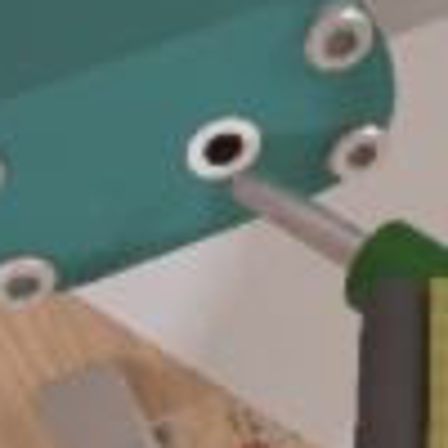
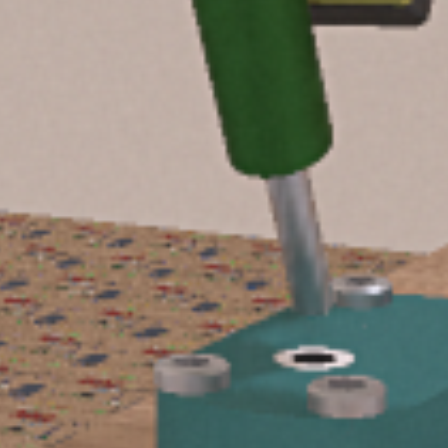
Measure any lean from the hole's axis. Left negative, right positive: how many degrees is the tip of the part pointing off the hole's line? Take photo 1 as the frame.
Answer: -25°
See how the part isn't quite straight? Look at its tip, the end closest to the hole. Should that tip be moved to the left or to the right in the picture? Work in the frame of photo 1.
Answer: Right
